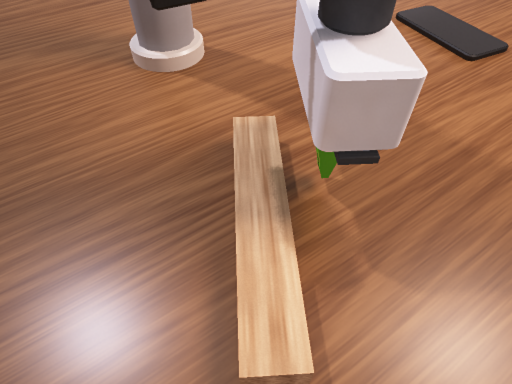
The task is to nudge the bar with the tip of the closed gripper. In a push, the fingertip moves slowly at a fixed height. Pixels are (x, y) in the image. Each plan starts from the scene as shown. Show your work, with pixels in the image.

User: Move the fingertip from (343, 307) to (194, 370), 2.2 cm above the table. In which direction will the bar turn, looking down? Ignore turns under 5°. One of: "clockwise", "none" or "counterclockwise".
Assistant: Center of mass: (262, 221)
Looking along the push, its line passes 8.2 cm left of the center of mass.
Pushing on the left turns it clockwise.
Answer: clockwise

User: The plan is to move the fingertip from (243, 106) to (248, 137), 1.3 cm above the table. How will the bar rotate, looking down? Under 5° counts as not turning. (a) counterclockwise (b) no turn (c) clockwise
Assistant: Center of mass: (262, 221)
The line of the push goes through the center of mass.
That leaves almost no lever to turn it.
Answer: b

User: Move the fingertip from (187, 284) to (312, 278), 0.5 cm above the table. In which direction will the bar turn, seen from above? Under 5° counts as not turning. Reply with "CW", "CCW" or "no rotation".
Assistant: Center of mass: (262, 221)
Looking along the push, its line passes 4.3 cm right of the center of mass.
Pushing on the right turns it counterclockwise.
Answer: CCW
